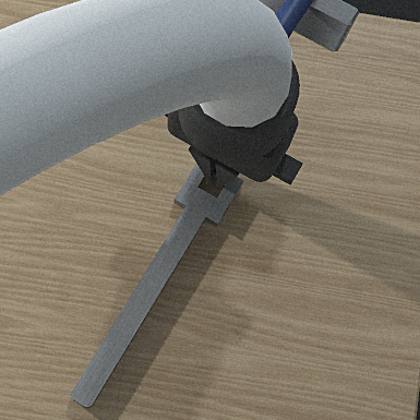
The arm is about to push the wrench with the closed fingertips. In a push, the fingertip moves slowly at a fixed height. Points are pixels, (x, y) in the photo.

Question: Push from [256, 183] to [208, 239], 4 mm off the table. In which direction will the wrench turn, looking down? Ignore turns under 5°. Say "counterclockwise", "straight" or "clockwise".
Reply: straight
